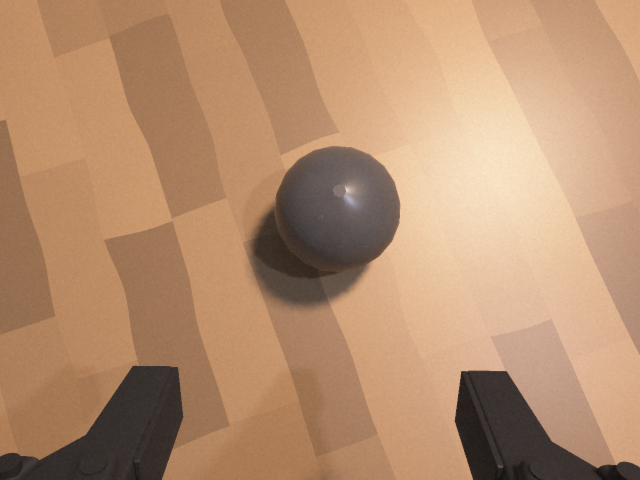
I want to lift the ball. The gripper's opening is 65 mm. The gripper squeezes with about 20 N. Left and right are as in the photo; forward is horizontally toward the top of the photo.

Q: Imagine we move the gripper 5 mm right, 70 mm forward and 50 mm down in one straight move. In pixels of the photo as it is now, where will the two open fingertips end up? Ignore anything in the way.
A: [239, 176] and [425, 178]

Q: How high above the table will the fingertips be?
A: 38 mm

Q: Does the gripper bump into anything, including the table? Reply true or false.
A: false

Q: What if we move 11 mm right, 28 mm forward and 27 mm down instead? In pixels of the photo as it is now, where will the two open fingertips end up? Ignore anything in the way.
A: [246, 287] and [468, 290]

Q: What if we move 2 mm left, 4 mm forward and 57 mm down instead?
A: [215, 371] and [408, 374]
